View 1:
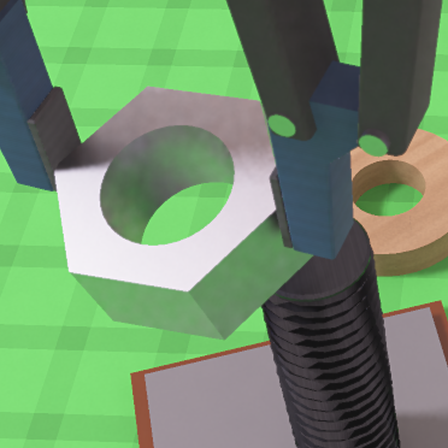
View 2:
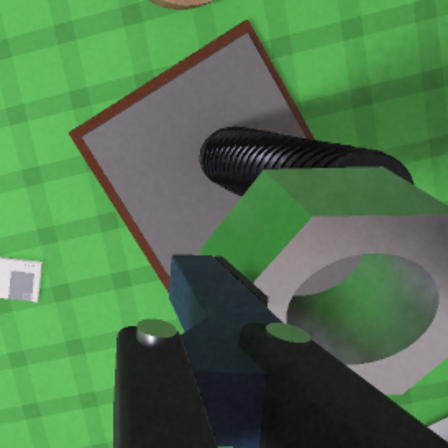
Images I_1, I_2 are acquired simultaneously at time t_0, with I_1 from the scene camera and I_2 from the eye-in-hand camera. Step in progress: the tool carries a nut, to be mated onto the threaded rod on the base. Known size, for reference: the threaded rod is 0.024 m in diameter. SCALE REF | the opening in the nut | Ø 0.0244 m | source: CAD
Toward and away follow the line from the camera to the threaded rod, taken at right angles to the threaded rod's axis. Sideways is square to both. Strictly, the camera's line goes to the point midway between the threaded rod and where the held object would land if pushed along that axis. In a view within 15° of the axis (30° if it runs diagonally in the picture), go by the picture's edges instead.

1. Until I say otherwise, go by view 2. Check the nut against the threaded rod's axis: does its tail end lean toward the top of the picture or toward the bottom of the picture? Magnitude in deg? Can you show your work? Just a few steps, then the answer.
Leading end at (305, 249)
20 mm back along its center line: (358, 310)
If it were straight, that would be at (370, 288)
The difference has a component of 25.9 px toward the bottom of the picture
At about 5.72 px/mm, that's 25.9 / 5.72 = 4.5 mm
Its tail end leans asin(4.5 / 20) = 13° that way, so its leading end points toward the top of the picture
=> 13 degrees down
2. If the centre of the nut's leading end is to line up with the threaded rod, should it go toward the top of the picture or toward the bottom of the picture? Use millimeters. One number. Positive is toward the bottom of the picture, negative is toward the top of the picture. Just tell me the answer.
-15.0
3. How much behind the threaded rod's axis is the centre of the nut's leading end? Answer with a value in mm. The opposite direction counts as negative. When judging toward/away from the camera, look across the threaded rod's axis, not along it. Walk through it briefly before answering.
View 2: leading end at (305, 249), threaded rod at (364, 201)
View 1: leading end at (204, 238), threaded rod at (310, 250)
Let g be the gap along the axis, d the offset away from view 2's camera, and s the offset downward in view 2
s ≈ 15.0 mm
In view 2 it looks -5.7 mm out along the axis: 0.59 g + 0.8 d - 0.08 s = -5.7
In view 1 it looks 6.0 mm out along the axis: 0.65 g - 0.62 d - 0.44 s = 6.0
Solving: g = 8.2 mm, d = -11.7 mm
=> -11.7
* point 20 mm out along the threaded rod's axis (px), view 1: (297, 180)
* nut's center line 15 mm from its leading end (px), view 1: (177, 199)
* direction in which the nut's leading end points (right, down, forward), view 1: [0.13, 0.50, 0.85]
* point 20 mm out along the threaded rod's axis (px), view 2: (439, 226)
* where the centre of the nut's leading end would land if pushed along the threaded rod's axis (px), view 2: (285, 237)
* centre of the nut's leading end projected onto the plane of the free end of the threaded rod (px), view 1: (211, 266)
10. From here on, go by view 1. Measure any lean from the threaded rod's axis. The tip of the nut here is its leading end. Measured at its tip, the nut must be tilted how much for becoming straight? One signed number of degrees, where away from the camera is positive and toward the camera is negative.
-9°
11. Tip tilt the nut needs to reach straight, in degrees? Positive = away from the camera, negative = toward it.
-9°
